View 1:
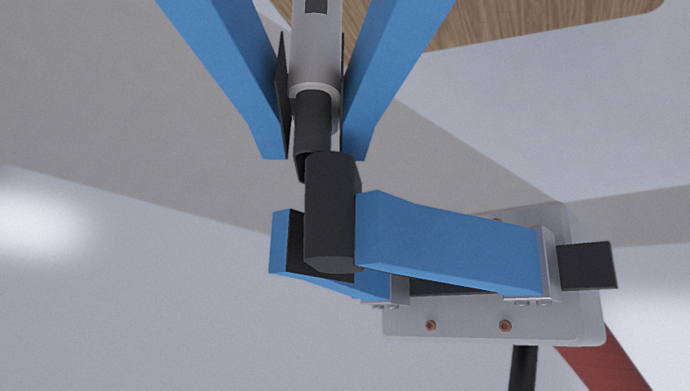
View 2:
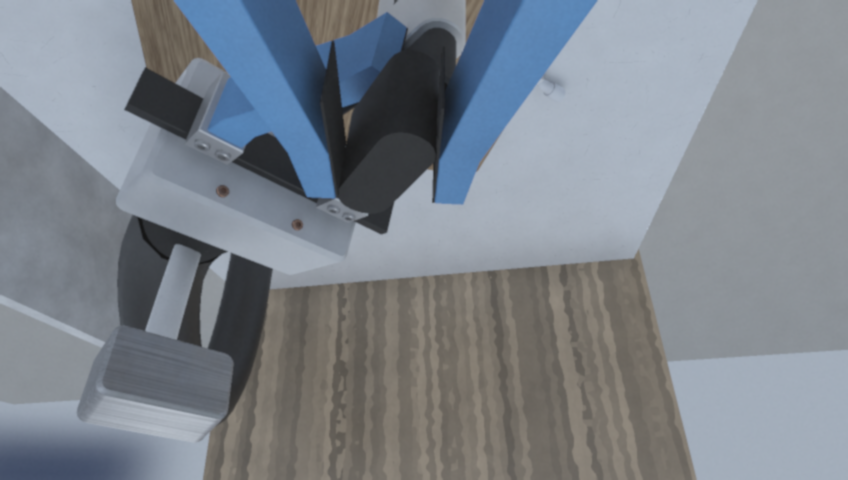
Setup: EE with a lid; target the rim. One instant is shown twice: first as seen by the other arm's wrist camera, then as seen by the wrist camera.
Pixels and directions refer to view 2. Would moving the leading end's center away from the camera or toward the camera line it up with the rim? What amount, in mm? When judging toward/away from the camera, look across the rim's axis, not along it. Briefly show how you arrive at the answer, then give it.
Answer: View 2: leading end at [393, 96], rim at [412, 108]
View 1: leading end at [335, 172], rim at [312, 169]
Let g be the gap along the axis, d the offset away from view 2's camera, and s the offset to the right in view 2
s ≈ -5.4 mm
In view 2 it looks -2.9 mm out along the axis: 0.69 g + 0.72 d + 0.02 s = -2.9
In view 1 it looks 0.5 mm out along the axis: 0.93 g - 0.28 d + 0.23 s = 0.5
Solving: g = 0.5 mm, d = -4.4 mm
Answer: away, 4.4 mm
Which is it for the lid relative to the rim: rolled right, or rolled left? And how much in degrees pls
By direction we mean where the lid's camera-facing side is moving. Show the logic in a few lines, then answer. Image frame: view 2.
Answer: Across its leading end, its midline runs from [370, 84] to [415, 107]
Matched to the rim, that would run from [373, 81] to [413, 110]
So it's rolled about 9° left
Answer: left, 9°
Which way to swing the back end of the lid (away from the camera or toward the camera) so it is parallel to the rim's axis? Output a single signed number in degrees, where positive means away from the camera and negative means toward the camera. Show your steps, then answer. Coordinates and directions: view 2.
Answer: Leading end at [393, 96]
20 mm back along its center line: [387, 150]
If it were straight, that would be at [388, 151]
The difference has a component of 0.8 px toward the camera
At about 2.63 px/mm, that's 0.8 / 2.63 = 0.3 mm
Its back end leans asin(0.3 / 20) = 1° that way, so its leading end points away from the camera
Answer: 1
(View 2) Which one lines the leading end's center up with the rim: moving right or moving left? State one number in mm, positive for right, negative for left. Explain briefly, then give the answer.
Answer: Leading end at [393, 96], rim at [412, 108]
Gap along the axis ≈ 0.6 mm
Pushed straight on, it lands at [393, 94]
Its miss has a component of 19.5 px left
Scale that way ≈ 3.59 px/mm
Offset = 19.5 / 3.59 = 5.4 mm
Answer: 5.4
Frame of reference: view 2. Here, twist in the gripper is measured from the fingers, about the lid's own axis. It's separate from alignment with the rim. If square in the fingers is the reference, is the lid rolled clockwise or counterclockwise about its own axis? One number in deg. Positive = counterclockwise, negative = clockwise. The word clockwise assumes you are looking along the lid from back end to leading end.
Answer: -30
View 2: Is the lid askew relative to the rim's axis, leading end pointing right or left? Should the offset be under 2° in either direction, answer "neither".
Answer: neither
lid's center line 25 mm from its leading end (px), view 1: [336, 252]
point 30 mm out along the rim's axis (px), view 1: [309, 267]
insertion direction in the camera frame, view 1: [0.01, -0.95, 0.31]
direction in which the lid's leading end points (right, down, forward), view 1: [-0.01, -0.95, 0.30]
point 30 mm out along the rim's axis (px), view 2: [406, 193]
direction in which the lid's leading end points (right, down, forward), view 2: [0.05, -0.84, 0.55]
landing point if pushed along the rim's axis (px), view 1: [335, 170]
